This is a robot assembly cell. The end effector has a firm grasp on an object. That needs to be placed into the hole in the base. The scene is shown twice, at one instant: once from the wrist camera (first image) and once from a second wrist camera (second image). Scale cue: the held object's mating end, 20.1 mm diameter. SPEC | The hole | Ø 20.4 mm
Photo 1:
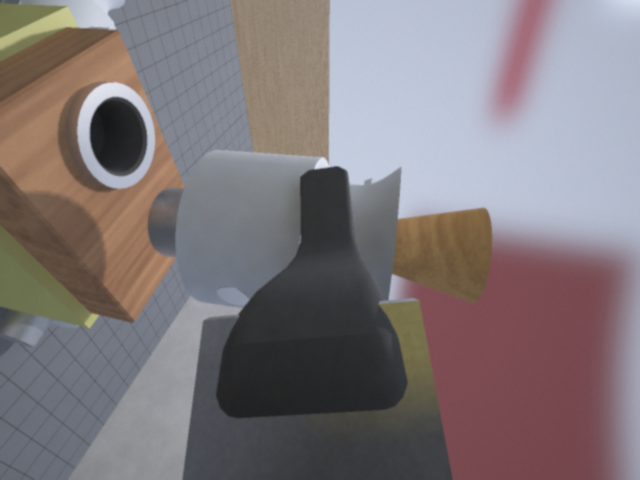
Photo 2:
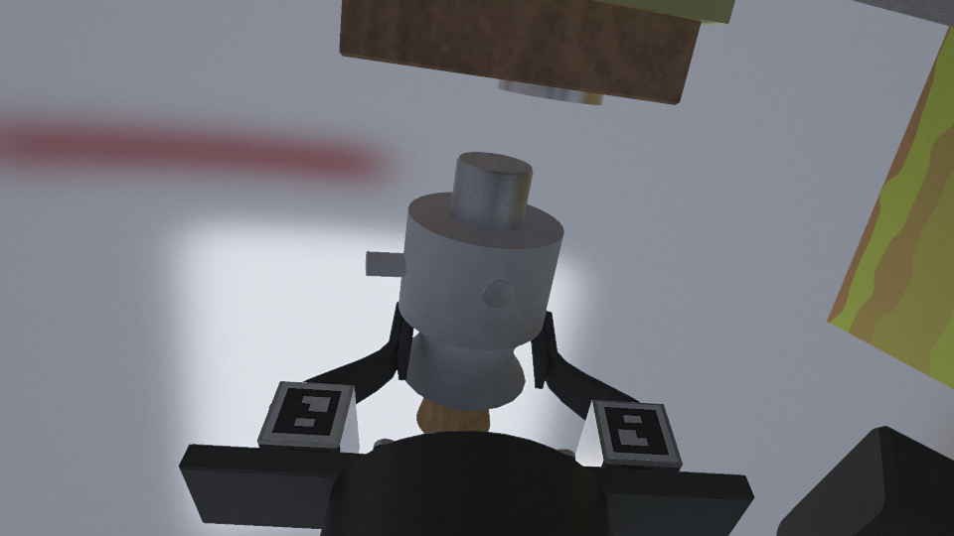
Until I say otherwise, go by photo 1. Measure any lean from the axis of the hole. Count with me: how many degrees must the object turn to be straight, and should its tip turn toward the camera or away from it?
2 degrees, away from the camera.
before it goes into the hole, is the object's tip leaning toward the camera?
yes
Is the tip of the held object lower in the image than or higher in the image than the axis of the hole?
lower
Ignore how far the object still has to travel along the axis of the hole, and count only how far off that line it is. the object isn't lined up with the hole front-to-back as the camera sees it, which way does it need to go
forward, toward the camera
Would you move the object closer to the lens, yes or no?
Yes
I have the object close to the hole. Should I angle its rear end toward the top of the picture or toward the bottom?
Bottom
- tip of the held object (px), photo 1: (168, 221)
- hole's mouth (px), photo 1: (121, 137)
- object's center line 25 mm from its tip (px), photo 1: (250, 230)
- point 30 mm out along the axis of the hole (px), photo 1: (215, 149)
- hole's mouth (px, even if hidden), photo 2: (549, 96)
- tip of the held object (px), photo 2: (495, 161)
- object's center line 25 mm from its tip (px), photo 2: (481, 249)
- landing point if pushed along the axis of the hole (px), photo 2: (506, 93)
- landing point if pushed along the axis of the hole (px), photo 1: (117, 213)
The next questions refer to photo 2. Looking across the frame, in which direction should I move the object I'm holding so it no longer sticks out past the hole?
To the right.
